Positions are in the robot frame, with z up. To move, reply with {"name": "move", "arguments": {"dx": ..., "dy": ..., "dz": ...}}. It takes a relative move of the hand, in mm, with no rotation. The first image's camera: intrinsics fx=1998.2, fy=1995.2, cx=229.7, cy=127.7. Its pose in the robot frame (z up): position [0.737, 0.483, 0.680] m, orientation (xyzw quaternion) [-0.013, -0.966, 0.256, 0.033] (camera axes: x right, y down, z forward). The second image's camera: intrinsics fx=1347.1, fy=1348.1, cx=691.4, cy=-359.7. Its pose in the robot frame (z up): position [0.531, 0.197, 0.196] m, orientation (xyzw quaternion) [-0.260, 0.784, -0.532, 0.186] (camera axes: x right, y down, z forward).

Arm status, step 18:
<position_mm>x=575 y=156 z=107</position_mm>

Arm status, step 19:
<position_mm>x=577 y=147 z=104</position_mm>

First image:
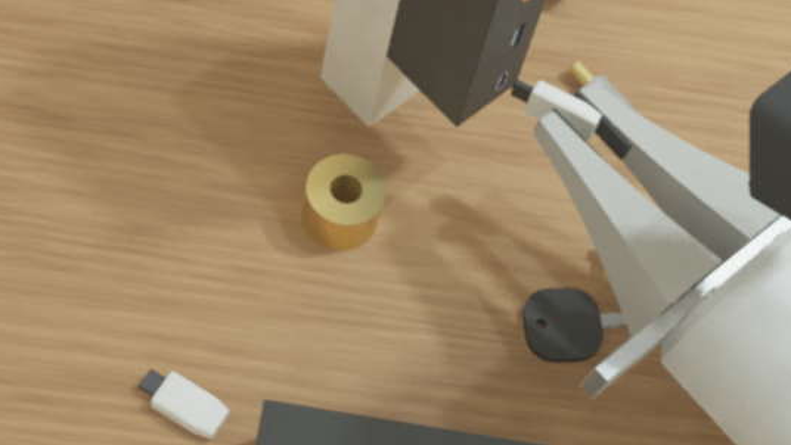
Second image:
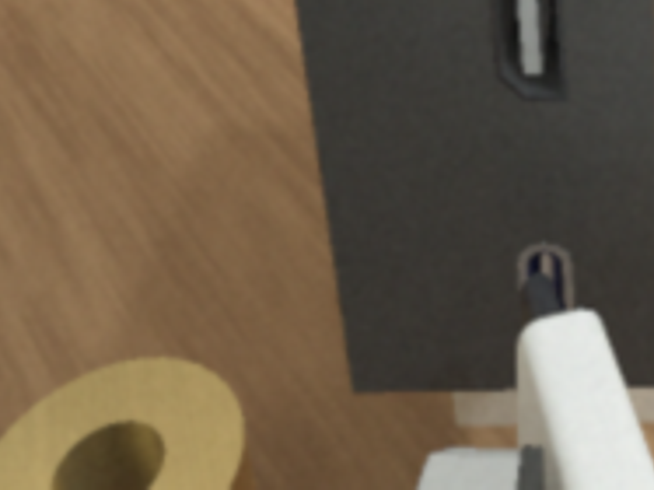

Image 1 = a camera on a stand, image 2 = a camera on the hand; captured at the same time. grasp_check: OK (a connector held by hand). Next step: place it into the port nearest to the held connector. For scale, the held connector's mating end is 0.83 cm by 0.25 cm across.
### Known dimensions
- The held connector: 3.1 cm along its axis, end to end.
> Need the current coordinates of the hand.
x=577 y=147 z=104
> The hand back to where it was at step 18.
{"name": "move", "arguments": {"dx": -2, "dy": 9, "dz": 3}}
